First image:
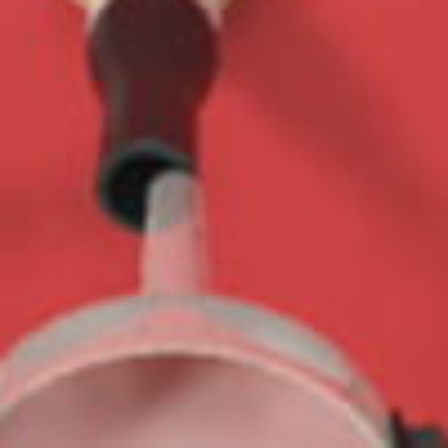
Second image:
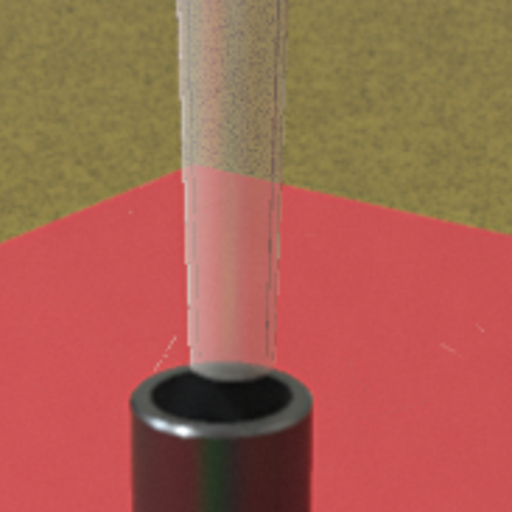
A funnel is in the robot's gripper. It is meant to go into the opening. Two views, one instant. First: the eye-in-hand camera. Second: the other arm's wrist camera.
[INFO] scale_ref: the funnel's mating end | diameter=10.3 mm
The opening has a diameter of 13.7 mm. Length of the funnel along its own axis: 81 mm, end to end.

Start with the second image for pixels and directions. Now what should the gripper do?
Shift the funnel 5 mm closer to the camera. Then push it straight in.
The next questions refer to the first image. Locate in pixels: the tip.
x=176, y=194
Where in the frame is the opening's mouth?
x=147, y=190
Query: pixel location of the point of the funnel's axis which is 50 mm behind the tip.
x=175, y=374
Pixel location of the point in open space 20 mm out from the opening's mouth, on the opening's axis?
x=144, y=252
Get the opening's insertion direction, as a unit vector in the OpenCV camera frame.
[0.07, -0.50, 0.87]
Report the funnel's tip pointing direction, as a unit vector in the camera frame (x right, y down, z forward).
[0.07, -0.50, 0.87]
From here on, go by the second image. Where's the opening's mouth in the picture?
x=221, y=395
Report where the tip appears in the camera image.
x=232, y=363
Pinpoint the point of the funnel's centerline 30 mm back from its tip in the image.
x=233, y=57
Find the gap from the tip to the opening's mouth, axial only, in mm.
1 mm
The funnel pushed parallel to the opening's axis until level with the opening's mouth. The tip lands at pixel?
x=232, y=376
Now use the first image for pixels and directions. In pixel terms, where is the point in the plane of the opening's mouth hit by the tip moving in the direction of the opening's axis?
x=176, y=190
